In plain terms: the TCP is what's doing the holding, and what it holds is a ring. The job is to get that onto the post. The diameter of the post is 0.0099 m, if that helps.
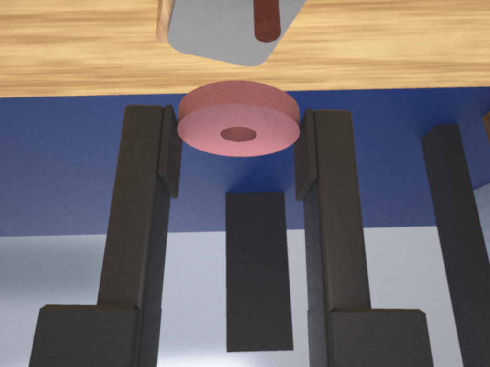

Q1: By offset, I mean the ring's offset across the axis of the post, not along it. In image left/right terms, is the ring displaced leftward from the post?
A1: Yes

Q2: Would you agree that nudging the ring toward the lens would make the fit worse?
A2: No

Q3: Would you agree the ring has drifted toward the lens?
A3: No

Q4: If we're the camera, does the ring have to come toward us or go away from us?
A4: toward us

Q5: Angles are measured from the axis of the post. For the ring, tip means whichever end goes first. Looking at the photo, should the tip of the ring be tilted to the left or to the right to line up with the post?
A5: To the left.

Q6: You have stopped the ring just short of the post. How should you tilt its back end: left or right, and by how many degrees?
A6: Right, 2°

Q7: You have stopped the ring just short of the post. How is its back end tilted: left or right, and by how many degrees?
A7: Left, 2°
